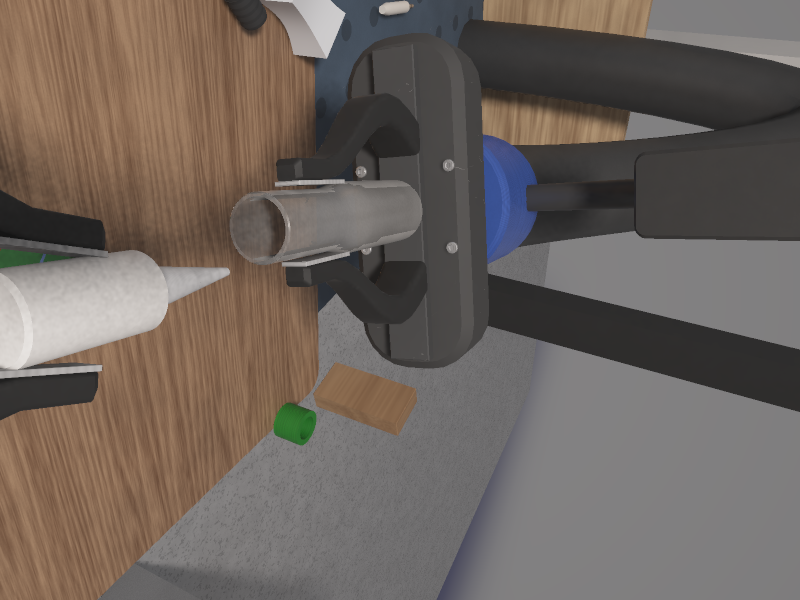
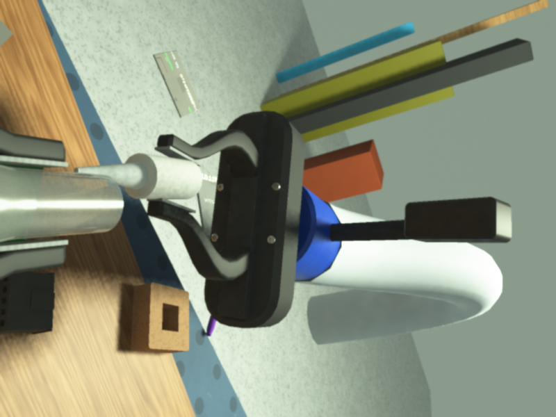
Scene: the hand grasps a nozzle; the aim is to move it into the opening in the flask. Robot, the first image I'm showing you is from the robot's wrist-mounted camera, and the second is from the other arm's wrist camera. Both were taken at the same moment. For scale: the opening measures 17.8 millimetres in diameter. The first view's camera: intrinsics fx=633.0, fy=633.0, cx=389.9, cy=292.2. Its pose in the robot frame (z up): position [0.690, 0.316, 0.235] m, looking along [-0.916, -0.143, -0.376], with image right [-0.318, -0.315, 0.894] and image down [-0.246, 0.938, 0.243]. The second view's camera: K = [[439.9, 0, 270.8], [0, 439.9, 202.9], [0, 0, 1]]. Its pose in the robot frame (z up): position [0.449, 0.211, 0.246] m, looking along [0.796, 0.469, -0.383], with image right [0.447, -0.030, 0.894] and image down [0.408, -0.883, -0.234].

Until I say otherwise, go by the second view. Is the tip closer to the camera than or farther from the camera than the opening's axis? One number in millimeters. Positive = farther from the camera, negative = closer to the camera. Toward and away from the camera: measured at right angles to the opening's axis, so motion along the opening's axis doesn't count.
13.0
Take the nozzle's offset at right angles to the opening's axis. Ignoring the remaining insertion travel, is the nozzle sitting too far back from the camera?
Yes.
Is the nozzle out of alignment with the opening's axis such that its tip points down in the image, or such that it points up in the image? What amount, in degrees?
0°
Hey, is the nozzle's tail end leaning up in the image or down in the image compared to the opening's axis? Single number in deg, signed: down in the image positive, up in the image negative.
0
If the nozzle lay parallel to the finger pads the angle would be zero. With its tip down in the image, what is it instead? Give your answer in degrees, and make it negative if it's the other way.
13
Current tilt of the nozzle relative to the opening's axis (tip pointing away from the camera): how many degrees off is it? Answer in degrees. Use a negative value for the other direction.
0
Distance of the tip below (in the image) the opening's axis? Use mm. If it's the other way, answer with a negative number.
-11.3
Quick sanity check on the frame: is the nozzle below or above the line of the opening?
Above
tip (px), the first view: (226, 271)
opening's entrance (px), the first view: (258, 228)
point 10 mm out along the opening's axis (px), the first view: (235, 231)
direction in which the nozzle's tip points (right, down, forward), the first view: [0.41, -0.17, 0.90]
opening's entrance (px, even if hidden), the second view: (101, 203)
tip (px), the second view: (76, 170)
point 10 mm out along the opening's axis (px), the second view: (121, 203)
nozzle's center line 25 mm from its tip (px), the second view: (124, 174)
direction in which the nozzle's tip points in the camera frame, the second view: [-0.41, 0.00, -0.91]
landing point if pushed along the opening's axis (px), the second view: (75, 170)
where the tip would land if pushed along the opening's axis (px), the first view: (226, 271)
